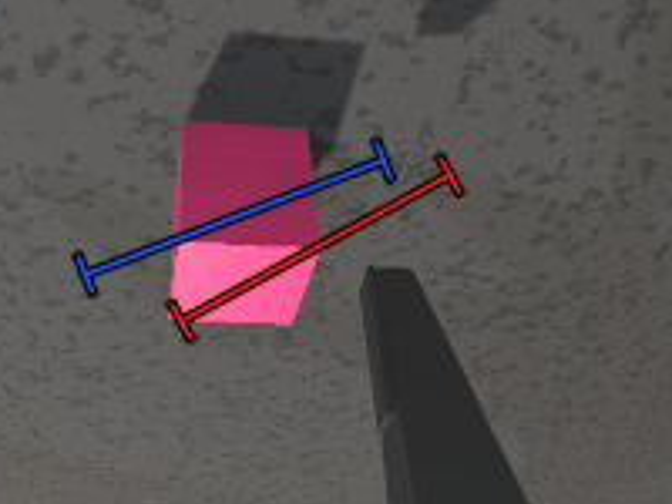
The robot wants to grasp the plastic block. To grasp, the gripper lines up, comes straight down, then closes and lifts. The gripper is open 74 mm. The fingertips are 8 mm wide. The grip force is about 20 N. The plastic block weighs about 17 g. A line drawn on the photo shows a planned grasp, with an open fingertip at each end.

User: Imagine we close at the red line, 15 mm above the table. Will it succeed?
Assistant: No.
